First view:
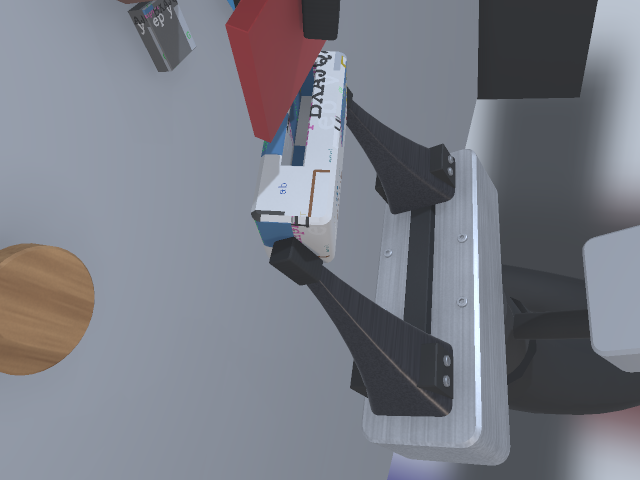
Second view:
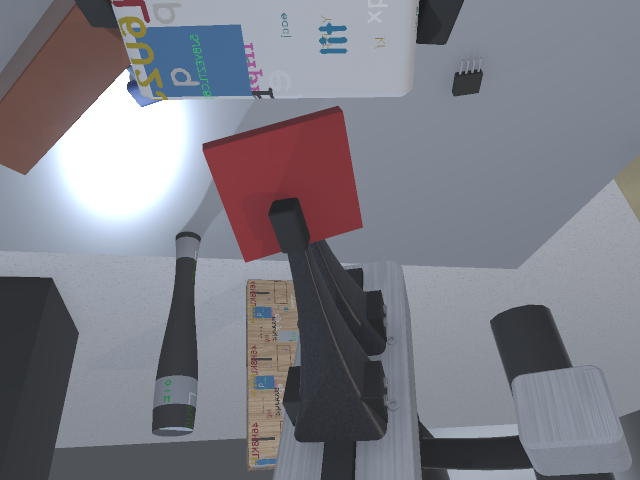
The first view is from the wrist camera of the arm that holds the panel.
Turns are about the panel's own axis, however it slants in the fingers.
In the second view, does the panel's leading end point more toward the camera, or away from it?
toward
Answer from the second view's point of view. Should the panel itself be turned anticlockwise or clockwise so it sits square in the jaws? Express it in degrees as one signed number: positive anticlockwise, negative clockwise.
-19
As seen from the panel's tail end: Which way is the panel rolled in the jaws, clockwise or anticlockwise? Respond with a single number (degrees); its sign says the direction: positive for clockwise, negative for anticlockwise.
19
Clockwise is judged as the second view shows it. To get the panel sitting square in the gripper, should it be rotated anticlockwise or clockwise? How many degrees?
clockwise, 19°
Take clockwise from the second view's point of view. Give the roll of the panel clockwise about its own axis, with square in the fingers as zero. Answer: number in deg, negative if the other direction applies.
-19
